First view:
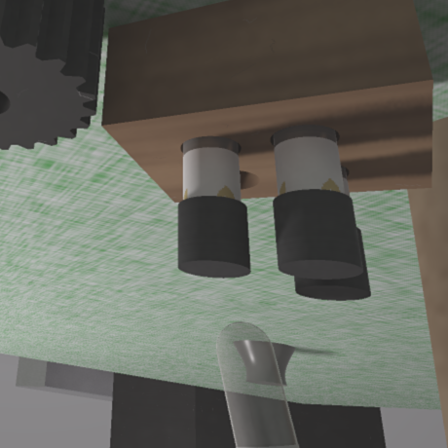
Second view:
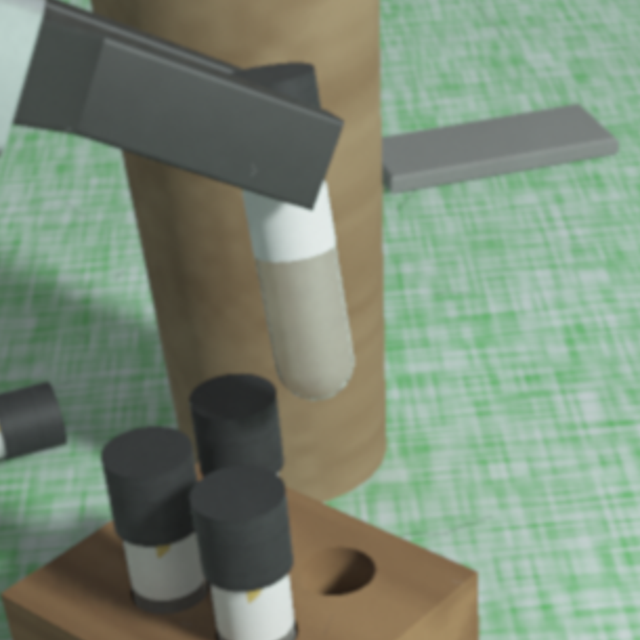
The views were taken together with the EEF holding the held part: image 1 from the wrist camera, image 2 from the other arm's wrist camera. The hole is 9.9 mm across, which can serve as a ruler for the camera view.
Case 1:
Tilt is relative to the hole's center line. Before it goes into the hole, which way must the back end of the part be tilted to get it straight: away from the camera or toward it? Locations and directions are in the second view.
The back end must be tilted 10° toward the camera.
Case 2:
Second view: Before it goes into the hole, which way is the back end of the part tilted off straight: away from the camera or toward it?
The back end is tilted 10° away from the camera.
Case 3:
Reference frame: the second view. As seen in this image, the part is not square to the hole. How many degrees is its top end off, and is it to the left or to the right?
4 degrees, to the left
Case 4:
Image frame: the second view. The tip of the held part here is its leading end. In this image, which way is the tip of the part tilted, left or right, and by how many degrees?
Right, 4 degrees
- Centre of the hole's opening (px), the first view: (231, 180)
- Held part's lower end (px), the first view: (238, 322)
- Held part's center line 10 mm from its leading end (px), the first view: (253, 390)
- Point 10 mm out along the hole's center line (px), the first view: (234, 232)
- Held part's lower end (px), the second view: (320, 396)
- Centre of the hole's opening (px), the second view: (336, 571)
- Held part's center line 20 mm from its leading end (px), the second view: (290, 224)
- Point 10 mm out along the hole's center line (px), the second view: (330, 505)
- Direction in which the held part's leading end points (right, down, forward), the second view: [0.14, 0.87, 0.48]
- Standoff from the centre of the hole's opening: 25 mm
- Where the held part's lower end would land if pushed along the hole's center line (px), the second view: (336, 571)
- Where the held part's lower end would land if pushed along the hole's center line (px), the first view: (231, 180)
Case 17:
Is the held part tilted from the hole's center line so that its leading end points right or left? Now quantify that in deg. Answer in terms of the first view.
11° left
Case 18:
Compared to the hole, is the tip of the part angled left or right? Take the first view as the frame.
Left.
